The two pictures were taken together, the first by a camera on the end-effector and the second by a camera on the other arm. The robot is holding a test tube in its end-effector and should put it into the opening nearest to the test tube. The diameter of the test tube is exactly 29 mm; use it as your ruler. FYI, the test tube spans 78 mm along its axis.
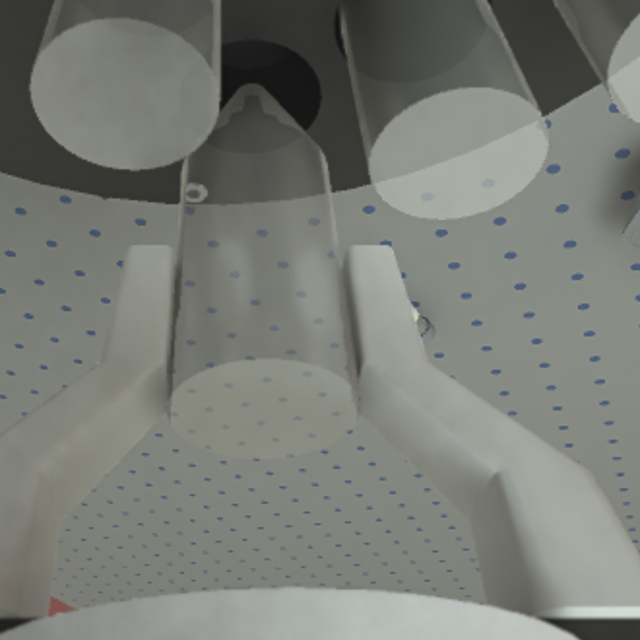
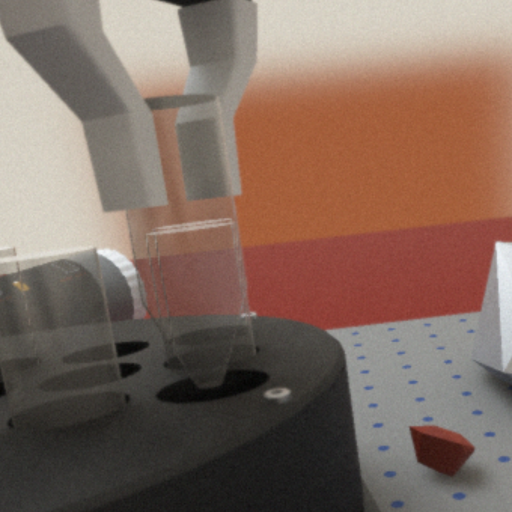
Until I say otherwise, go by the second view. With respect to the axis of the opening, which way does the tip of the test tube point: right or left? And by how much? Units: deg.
0°
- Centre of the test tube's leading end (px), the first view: (251, 96)
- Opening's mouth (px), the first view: (250, 100)
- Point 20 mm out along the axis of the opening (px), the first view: (252, 160)
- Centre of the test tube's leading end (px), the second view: (210, 384)
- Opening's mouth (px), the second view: (213, 385)
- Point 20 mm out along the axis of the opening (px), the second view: (202, 316)
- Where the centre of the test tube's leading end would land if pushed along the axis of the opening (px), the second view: (210, 385)
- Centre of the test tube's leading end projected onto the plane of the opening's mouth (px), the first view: (251, 96)

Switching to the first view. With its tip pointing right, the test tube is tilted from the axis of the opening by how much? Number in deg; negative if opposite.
0
